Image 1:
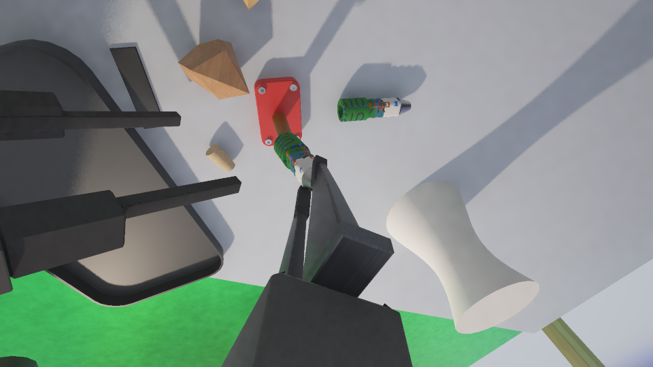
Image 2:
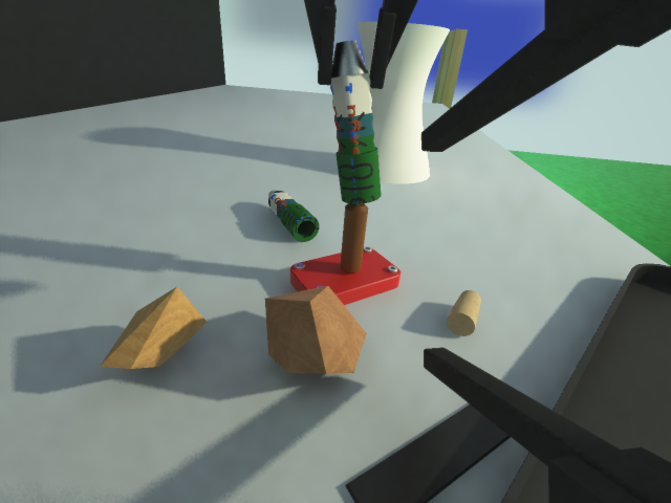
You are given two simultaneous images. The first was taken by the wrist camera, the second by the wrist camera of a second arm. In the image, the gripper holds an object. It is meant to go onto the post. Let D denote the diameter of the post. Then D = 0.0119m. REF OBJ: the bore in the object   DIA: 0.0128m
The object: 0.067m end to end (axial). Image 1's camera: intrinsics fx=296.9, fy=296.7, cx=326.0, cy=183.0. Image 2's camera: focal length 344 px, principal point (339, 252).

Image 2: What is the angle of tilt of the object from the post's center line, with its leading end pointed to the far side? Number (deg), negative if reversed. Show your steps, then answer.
If it were straight, the object would be seen about 70° from end-on
It's seen about 72° from end-on
Its tail end leans 72 - 70 = 2° to the far side, so its leading end points to the near side
=> -2
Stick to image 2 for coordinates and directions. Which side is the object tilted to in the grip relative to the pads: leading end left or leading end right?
right
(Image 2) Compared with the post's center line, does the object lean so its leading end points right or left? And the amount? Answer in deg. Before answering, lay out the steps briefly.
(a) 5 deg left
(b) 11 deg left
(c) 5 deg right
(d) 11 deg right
Leading end at (361, 197)
50 mm back along its center line: (350, 88)
If it were straight, that would be at (373, 87)
The difference has a component of 22.7 px left
At about 2.31 px/mm, that's 22.7 / 2.31 = 9.8 mm
Its tail end leans asin(9.8 / 50) = 11° that way, so its leading end points right
=> d
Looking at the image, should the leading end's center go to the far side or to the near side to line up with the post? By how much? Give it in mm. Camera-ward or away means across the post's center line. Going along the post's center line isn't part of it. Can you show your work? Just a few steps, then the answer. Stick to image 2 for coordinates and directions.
Image 2: leading end at (361, 197), post at (357, 203)
Image 1: leading end at (286, 145), post at (286, 140)
Let g be the gap along the axis, d the offset away from image 2's camera, and s the offset to the right in image 2
s ≈ 1.8 mm
In image 2 it looks 3.2 mm out along the axis: 0.93 g + 0.37 d = 3.2
In image 1 it looks -0.9 mm across the axis (right is positive): 0.67 d - 0.75 s = -0.9
Solving: g = 3.2 mm, d = 0.7 mm
=> near side, 0.7 mm
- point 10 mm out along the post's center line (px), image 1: (288, 147)
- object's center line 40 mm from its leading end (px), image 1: (305, 167)
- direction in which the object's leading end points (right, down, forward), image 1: [-0.41, -0.46, 0.79]
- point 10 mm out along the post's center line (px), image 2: (359, 184)
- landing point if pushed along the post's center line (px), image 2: (360, 203)
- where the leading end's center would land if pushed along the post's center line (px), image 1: (286, 142)
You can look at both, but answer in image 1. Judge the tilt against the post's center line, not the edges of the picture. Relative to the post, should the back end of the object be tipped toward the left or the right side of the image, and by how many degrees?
Toward the left side, 10 degrees
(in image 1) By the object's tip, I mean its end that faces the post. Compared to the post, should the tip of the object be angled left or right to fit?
Right.
